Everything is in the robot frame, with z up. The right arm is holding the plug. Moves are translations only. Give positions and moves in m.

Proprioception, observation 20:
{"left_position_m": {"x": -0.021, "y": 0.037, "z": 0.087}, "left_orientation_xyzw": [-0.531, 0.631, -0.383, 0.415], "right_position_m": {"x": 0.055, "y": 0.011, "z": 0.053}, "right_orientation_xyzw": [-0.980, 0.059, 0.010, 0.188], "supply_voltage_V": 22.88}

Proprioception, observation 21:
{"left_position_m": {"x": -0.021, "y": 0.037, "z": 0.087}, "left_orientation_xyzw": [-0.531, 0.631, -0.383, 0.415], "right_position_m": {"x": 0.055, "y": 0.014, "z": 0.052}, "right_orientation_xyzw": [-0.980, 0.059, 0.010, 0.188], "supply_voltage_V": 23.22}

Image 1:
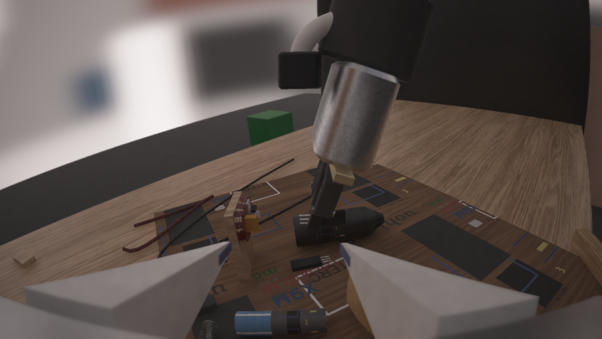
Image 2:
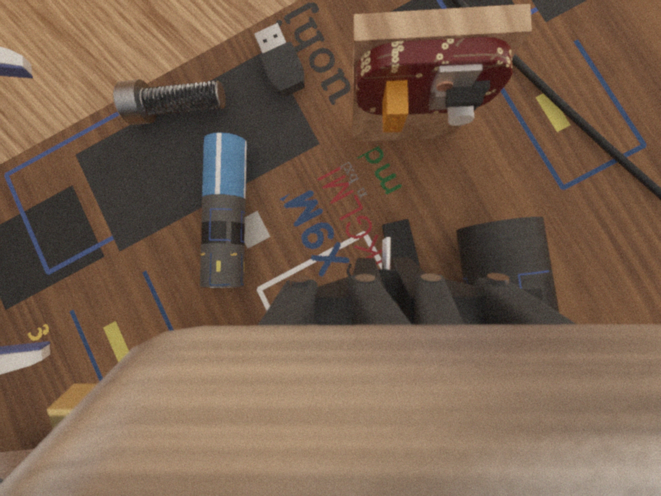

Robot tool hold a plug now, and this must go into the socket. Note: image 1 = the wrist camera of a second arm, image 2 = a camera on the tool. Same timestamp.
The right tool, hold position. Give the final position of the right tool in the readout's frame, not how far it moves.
{"x": 0.055, "y": 0.014, "z": 0.052}

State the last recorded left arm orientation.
[-0.531, 0.631, -0.383, 0.415]
